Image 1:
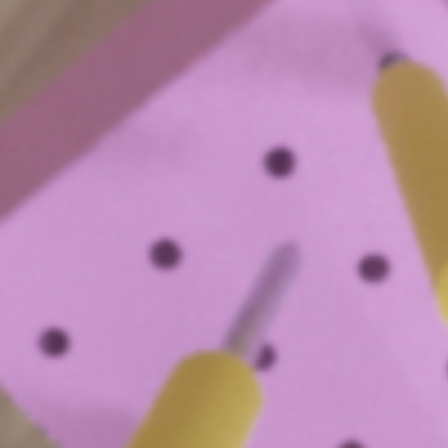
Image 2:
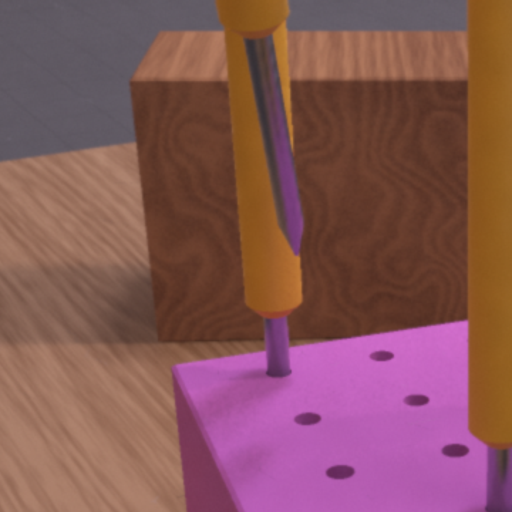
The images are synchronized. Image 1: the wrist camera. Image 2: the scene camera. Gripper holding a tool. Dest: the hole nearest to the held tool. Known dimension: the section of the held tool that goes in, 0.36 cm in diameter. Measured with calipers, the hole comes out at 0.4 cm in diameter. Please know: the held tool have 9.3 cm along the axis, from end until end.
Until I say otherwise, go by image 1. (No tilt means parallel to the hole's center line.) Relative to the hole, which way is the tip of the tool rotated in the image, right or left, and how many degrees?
Right, 15 degrees
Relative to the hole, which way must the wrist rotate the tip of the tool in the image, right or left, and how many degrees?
Left, 15 degrees
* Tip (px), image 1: (295, 242)
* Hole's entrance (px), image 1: (280, 162)
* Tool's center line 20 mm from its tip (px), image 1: (253, 320)
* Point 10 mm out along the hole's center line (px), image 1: (285, 191)
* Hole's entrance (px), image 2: (307, 418)
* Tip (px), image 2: (296, 254)
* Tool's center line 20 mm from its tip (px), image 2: (274, 129)
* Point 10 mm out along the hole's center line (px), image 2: (303, 357)
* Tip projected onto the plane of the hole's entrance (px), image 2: (306, 418)
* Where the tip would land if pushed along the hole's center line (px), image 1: (280, 161)
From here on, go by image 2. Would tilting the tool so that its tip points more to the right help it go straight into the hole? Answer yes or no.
no
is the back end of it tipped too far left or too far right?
left
